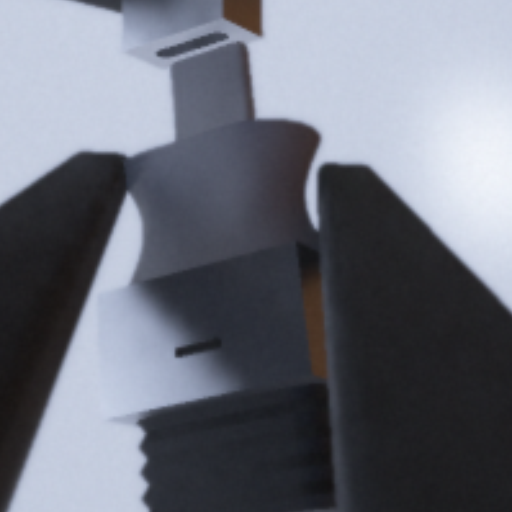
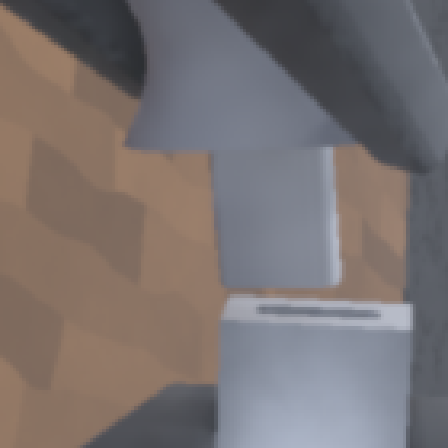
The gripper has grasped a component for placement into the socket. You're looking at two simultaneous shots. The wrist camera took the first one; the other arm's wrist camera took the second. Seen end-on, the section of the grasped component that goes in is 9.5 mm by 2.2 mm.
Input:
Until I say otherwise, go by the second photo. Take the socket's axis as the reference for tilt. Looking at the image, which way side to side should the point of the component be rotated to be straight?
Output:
Left

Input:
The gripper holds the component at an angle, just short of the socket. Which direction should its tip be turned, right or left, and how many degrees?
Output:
Left, 6.0 degrees

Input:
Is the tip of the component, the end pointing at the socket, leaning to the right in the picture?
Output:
Yes

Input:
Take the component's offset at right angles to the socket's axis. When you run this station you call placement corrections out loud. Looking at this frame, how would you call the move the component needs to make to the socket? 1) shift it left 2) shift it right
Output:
2
